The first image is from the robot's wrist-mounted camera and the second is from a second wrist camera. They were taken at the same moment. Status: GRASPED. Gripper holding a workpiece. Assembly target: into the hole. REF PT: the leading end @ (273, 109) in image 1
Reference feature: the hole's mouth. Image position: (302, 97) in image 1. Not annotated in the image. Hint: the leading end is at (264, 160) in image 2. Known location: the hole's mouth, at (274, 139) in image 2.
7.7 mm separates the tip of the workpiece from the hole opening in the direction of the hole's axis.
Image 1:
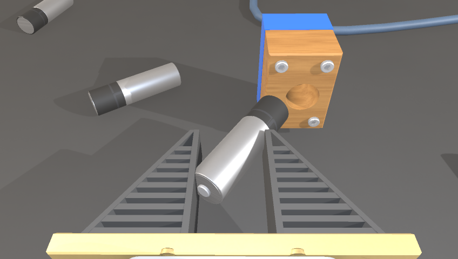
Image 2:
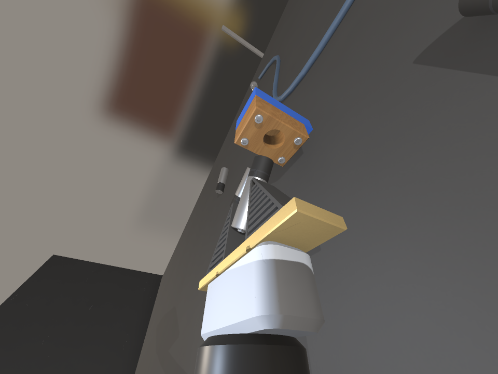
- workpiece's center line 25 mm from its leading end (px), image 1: (243, 144)
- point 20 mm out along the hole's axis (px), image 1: (310, 129)
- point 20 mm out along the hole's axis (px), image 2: (276, 156)
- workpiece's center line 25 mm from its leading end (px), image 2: (253, 193)
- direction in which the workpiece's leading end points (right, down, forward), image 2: [0.30, -0.92, 0.26]
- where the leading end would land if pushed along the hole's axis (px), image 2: (263, 153)
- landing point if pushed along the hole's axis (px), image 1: (272, 97)
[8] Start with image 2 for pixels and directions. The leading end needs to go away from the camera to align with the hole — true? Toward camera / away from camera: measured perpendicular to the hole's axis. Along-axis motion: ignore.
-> no
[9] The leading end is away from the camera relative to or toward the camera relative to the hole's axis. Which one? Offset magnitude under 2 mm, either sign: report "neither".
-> away
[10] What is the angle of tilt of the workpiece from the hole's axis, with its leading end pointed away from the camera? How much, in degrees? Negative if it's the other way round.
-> -26
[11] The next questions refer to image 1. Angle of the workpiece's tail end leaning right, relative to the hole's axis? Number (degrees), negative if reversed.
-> -31
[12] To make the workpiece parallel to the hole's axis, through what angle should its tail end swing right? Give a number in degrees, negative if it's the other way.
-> 31
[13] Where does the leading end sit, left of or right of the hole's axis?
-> left
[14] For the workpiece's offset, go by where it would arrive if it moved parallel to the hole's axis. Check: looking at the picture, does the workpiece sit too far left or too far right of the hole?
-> Too far left
